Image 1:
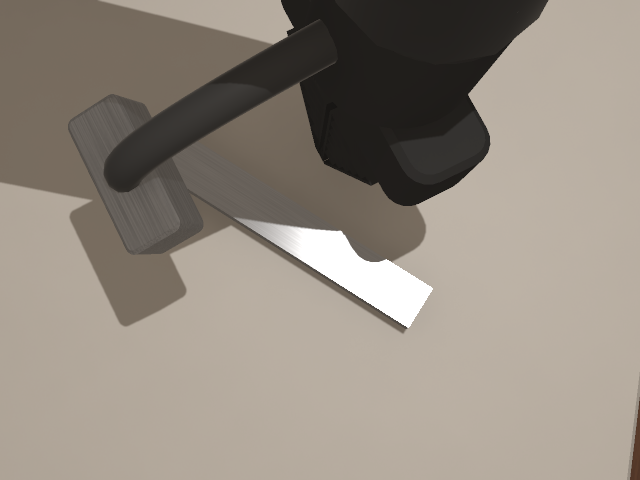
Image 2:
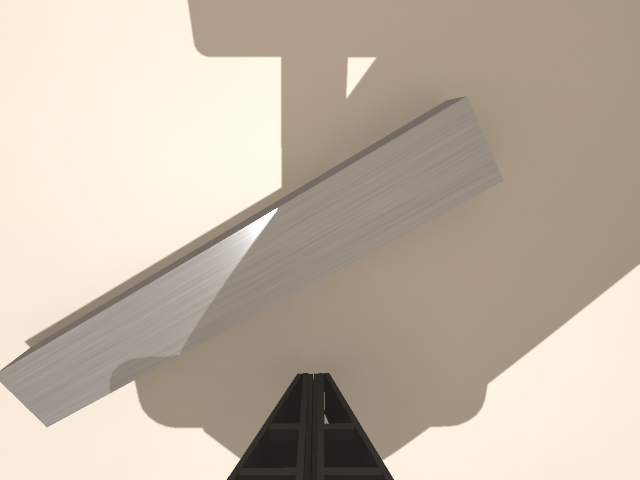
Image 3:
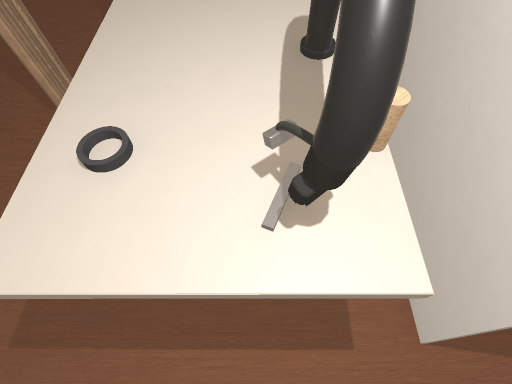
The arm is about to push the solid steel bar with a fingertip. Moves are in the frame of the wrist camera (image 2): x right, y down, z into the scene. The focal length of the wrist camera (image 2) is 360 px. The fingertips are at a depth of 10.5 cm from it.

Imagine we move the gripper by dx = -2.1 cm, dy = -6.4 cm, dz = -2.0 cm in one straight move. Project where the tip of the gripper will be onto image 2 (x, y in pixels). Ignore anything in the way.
(221, 161)

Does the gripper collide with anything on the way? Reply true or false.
true
